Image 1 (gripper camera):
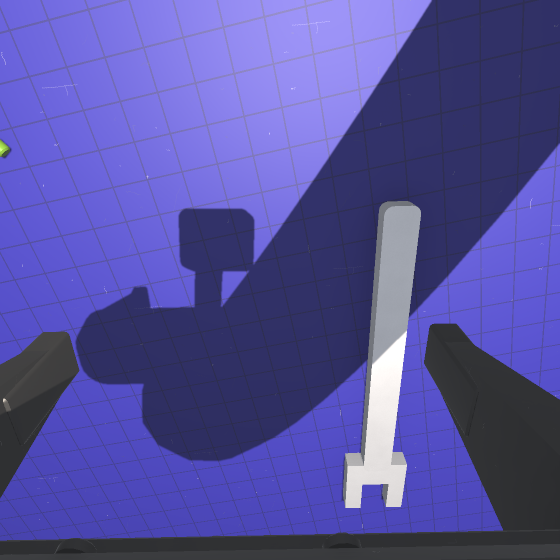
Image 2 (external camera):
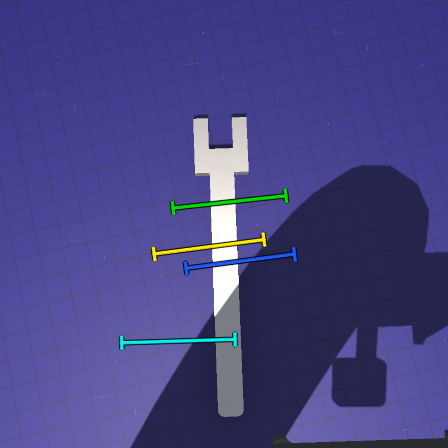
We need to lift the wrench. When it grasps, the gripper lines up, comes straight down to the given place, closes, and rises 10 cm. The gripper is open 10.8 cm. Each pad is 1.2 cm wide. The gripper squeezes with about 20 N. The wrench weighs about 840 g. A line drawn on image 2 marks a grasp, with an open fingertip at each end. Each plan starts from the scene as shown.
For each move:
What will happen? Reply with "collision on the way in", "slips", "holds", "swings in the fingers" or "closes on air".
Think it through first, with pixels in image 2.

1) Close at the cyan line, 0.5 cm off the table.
Open fingertips: [121, 342] and [235, 339]
Way in: a finger hits the wrench at [235, 332].
Answer: collision on the way in

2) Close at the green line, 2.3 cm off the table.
Open fingertips: [172, 208] and [285, 195]
Way in: clear.
Between the pads: nothing. They close 0.9 cm short of it.
Answer: closes on air
